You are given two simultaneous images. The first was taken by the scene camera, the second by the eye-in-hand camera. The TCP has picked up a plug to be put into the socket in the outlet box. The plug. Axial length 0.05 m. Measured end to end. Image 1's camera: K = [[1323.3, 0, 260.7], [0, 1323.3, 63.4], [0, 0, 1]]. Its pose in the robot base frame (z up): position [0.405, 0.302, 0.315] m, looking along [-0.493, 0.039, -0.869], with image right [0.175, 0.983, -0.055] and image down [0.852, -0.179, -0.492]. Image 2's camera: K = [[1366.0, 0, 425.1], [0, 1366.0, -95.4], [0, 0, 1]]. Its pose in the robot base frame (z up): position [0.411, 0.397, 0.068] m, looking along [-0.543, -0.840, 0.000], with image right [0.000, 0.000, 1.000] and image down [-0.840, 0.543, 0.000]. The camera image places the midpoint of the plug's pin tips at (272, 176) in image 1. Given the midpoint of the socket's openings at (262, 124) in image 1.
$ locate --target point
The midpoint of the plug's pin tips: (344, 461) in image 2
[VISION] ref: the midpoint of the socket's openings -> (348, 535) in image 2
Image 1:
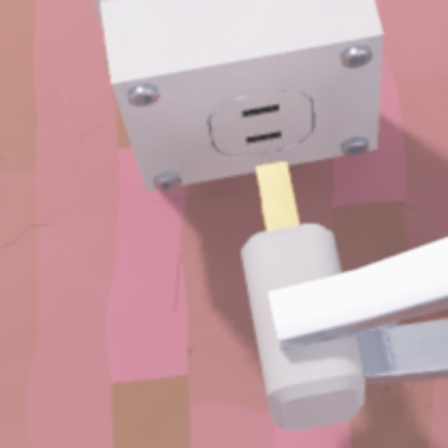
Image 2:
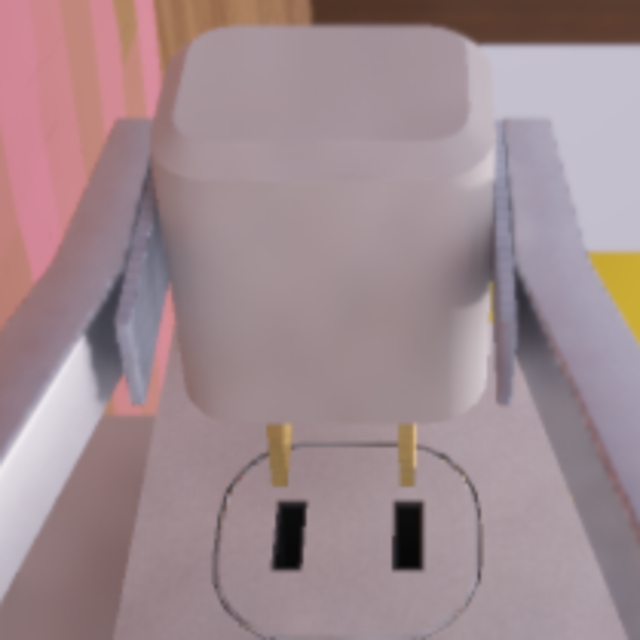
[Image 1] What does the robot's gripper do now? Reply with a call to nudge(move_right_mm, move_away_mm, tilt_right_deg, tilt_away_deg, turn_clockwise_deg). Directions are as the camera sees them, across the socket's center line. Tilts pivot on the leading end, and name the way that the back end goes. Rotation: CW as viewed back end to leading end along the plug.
nudge(0.1, 0.0, 0, 0, 0)
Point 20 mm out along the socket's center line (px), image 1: (279, 208)
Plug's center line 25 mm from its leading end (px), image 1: (294, 287)
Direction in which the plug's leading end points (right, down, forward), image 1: [-0.17, -0.85, 0.49]
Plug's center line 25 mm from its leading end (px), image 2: (335, 293)
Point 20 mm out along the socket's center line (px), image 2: (342, 416)
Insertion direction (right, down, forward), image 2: [0.00, 0.84, 0.54]
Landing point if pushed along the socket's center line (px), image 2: (348, 535)
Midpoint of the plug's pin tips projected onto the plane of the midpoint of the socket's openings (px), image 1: (262, 124)
